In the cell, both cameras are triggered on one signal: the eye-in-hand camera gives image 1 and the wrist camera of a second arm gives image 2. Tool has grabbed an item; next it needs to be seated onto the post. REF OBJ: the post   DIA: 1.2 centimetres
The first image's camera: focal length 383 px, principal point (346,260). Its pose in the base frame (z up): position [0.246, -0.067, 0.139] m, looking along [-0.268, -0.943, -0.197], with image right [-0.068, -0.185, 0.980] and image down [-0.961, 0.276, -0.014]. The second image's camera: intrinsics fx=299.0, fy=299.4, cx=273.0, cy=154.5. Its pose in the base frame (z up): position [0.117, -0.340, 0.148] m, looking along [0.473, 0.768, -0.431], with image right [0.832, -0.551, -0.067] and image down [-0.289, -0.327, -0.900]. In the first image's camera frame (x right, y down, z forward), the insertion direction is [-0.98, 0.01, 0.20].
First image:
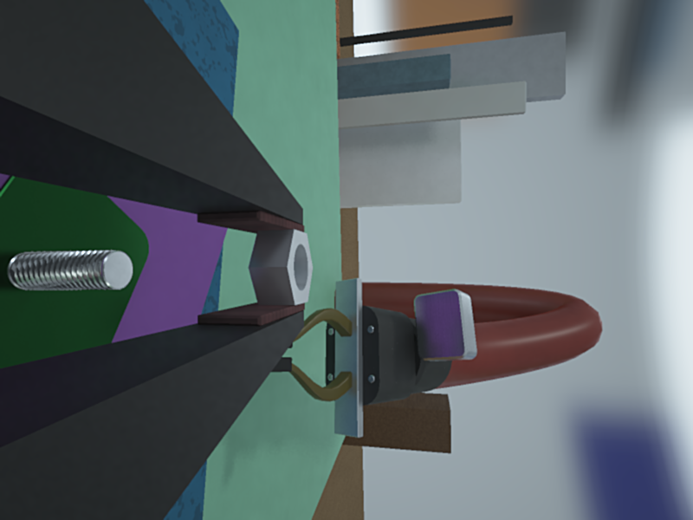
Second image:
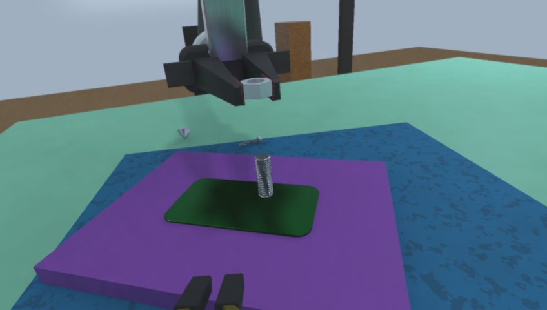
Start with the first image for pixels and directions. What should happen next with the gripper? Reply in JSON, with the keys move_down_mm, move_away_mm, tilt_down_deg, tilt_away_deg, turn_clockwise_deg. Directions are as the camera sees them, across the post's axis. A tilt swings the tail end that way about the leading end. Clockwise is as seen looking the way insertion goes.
{"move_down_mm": 0.1, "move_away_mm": 0.2, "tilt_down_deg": 1, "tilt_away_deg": 0, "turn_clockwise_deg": 0}
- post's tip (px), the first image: (119,269)
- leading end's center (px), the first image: (265,268)
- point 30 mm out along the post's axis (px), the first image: (210,268)
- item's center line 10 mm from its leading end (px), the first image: (300,267)
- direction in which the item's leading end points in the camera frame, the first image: [-0.98, 0.02, 0.19]
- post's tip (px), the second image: (262,156)
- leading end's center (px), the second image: (256,95)
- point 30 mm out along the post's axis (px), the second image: (258,118)
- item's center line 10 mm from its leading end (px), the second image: (255,81)
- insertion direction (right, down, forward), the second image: [0.07, 0.90, 0.43]
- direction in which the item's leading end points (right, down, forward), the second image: [0.06, 0.90, 0.44]
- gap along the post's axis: 46.5 mm
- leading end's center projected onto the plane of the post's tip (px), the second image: (262,156)
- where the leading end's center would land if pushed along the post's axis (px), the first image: (118,269)
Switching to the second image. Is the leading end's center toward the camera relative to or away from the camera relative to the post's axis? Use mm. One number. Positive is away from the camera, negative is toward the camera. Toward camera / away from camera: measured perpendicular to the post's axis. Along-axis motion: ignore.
0.2
